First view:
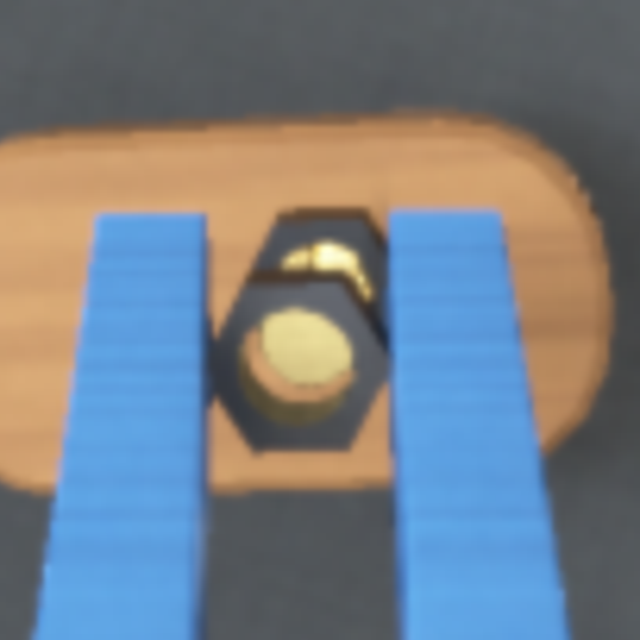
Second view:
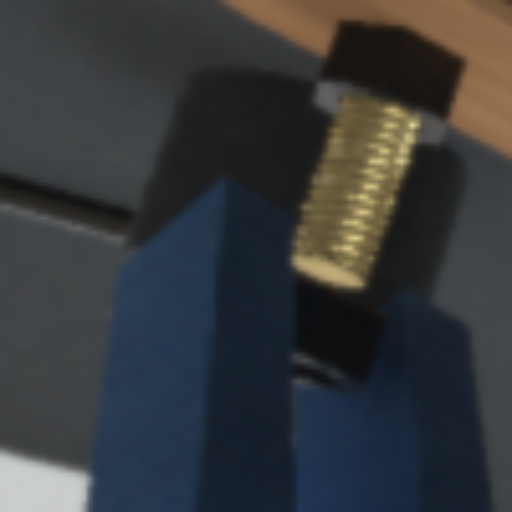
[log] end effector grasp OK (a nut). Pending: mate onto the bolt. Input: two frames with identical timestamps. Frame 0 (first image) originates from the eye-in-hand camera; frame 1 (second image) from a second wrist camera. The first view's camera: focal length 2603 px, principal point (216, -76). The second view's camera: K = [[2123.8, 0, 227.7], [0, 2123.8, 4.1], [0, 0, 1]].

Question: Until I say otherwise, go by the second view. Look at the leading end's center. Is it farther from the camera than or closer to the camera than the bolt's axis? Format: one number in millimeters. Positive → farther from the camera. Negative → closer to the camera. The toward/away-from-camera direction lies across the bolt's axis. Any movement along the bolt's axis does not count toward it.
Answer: 0.1
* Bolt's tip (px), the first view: (308, 339)
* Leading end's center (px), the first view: (302, 347)
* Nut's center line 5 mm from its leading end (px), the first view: (296, 368)
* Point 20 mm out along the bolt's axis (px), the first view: (281, 427)
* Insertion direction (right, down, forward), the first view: [0.11, -0.07, 0.99]
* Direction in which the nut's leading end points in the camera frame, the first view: [0.11, -0.07, 0.99]
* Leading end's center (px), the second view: (320, 300)
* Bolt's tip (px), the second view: (327, 272)
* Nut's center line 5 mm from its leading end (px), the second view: (297, 368)
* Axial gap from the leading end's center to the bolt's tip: 2.1 mm
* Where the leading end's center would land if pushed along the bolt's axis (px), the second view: (329, 273)
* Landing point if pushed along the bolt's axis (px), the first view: (305, 339)
